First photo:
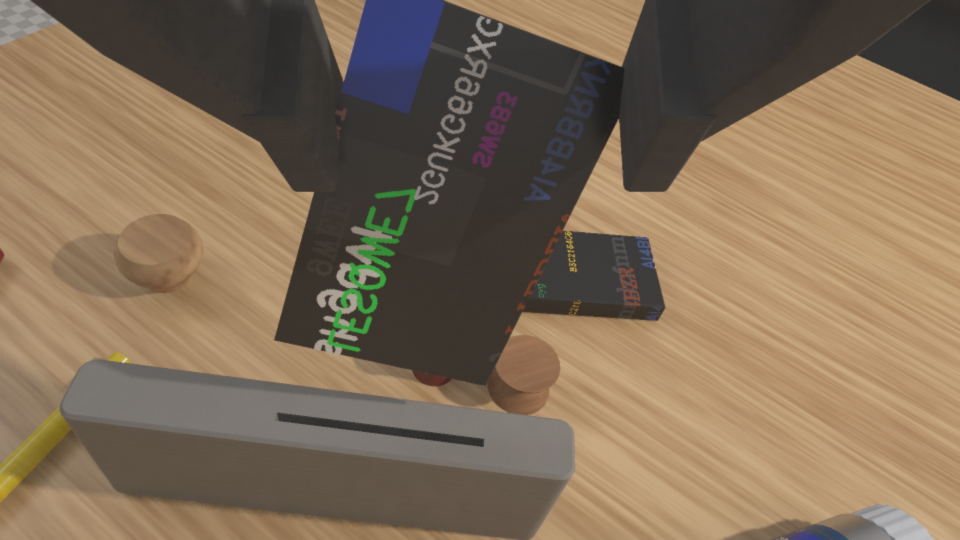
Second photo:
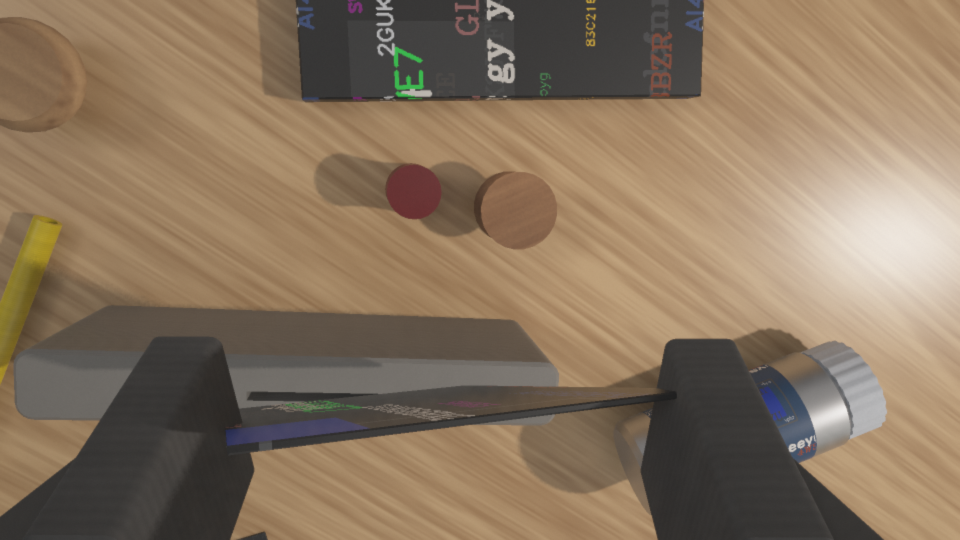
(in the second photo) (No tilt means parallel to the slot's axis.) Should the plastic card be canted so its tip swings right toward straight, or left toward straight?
Right

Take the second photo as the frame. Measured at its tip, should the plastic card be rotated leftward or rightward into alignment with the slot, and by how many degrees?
Rightward, 11°

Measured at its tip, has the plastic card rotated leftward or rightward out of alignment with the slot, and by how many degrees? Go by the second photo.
Leftward, 11°

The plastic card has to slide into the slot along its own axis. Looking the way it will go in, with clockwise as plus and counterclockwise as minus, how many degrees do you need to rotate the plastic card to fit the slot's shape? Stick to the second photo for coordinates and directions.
+5°

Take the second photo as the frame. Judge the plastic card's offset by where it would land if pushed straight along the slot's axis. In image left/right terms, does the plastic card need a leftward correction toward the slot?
No

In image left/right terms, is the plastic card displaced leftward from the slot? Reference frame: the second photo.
Yes

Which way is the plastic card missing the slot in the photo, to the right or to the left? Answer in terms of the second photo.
It's missing it to the left.

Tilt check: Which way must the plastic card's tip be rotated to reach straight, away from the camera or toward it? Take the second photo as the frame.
The tip must be rotated 19° toward the camera.

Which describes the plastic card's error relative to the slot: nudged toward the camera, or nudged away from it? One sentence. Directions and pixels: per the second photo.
It's nudged toward the camera.
